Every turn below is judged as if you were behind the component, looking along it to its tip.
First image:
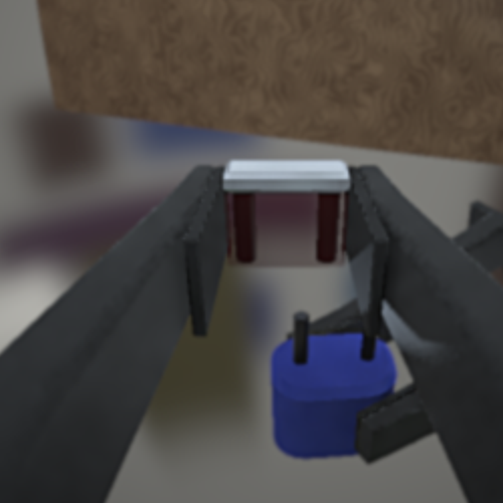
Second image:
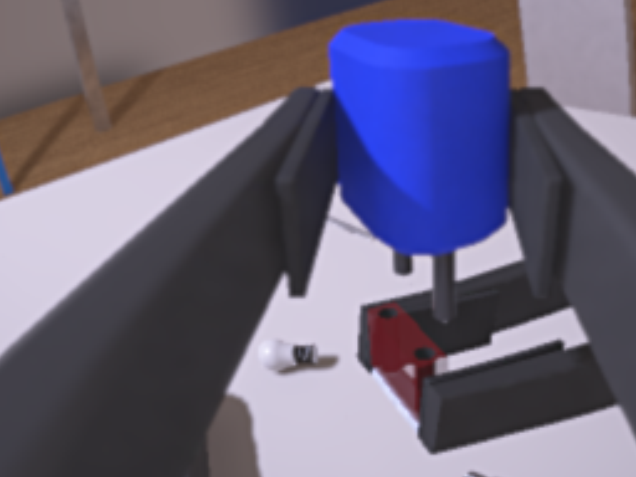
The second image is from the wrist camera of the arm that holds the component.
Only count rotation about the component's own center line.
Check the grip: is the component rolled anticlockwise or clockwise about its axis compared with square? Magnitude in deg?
anticlockwise, 26°

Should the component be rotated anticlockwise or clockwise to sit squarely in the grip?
clockwise
